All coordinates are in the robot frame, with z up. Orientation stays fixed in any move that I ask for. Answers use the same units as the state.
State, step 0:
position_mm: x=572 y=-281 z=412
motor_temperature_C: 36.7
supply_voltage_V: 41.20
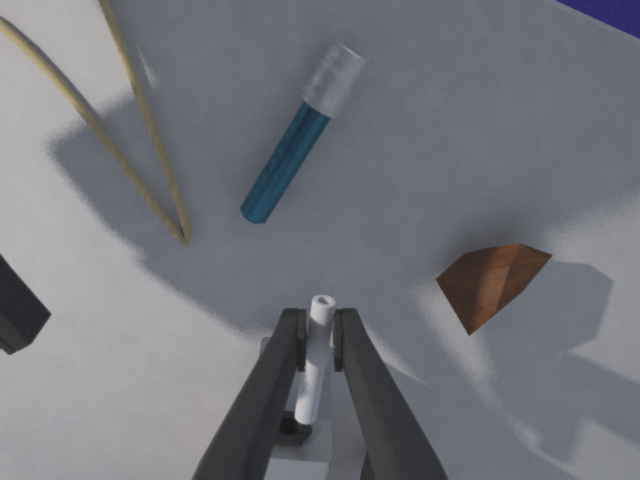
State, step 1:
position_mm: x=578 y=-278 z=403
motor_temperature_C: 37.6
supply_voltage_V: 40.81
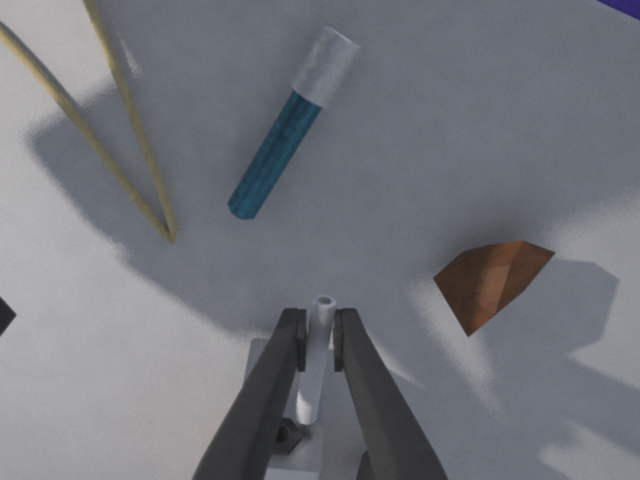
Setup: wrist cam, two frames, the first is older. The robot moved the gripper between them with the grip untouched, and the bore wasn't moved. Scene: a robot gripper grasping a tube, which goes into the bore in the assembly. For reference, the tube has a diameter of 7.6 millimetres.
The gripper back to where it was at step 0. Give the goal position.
x=572 y=-281 z=412

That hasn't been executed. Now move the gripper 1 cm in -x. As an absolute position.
x=568 y=-278 z=403
